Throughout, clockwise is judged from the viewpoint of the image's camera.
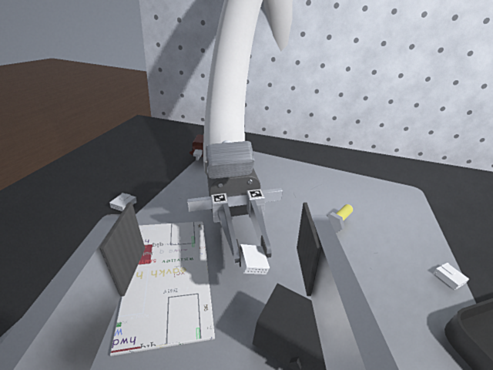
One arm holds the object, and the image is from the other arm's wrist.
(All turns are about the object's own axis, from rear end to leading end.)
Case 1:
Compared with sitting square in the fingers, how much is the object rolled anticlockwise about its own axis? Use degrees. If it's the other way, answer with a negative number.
-19
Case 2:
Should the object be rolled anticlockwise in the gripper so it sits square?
yes
